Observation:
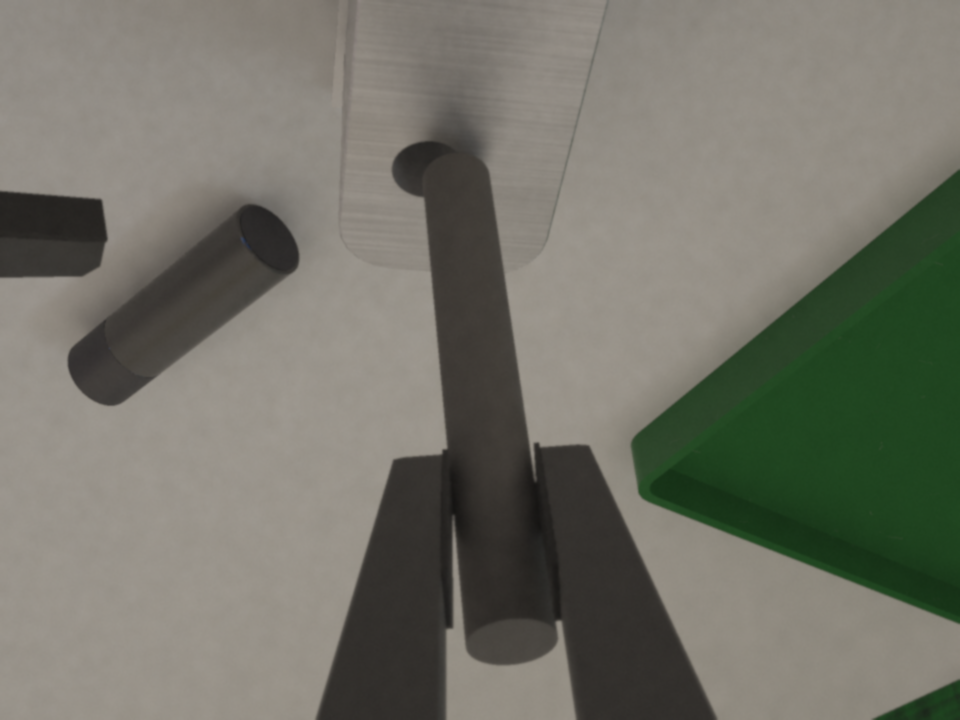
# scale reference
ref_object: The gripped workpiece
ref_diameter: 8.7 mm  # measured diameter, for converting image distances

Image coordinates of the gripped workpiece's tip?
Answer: (456, 179)

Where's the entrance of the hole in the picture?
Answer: (428, 169)

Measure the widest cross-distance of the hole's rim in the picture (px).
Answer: 73

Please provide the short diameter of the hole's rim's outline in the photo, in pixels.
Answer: 56

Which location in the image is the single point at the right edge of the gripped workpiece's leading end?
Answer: (490, 177)

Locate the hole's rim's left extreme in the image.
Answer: (391, 171)

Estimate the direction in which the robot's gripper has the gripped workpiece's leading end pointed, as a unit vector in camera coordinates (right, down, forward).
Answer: [-0.09, -0.75, 0.66]

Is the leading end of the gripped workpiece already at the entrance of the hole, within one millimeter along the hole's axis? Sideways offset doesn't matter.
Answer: No

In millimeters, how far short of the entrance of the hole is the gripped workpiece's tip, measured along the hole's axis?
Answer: 3 mm

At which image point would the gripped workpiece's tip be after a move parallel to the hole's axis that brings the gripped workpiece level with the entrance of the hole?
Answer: (455, 163)

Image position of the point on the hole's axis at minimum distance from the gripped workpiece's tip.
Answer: (428, 186)

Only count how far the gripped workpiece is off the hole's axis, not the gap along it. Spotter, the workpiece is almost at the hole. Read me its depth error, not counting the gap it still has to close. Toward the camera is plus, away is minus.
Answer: +1 mm

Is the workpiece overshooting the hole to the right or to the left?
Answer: right

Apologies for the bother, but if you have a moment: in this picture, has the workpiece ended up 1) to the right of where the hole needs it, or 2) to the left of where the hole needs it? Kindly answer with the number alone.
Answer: 1

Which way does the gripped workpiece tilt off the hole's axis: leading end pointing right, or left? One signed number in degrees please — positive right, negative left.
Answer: -2
